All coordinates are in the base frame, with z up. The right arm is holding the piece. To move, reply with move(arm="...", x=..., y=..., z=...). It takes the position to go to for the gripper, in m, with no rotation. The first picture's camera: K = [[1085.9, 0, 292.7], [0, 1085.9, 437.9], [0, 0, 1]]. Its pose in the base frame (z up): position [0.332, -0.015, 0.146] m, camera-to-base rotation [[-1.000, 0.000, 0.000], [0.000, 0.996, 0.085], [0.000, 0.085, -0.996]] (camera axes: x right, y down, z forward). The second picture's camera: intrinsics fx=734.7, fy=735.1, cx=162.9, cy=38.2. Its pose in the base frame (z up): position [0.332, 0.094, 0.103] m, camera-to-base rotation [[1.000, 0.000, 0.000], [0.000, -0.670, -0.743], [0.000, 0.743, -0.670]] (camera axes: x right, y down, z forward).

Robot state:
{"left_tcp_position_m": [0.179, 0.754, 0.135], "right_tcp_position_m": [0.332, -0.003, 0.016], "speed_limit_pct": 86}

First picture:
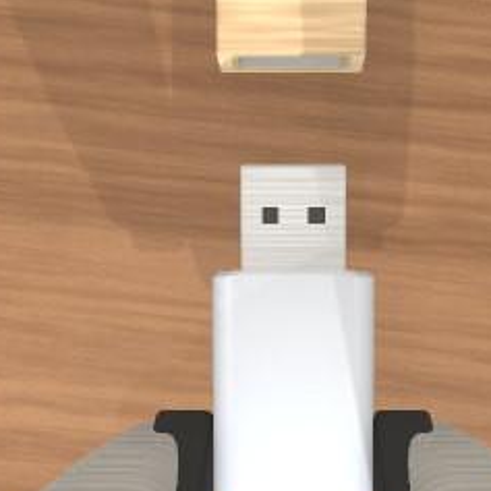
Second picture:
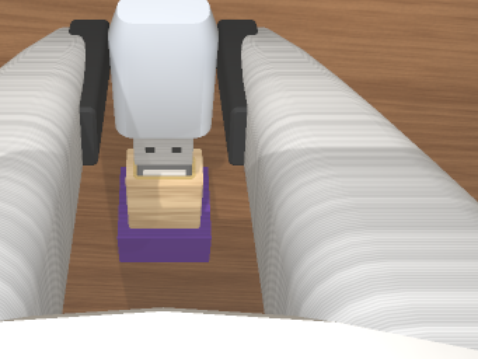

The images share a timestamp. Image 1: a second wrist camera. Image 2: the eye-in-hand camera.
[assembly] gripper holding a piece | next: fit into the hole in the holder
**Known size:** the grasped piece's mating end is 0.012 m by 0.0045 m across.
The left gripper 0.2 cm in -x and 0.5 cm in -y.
move(arm="left", x=0.177, y=0.749, z=0.135)
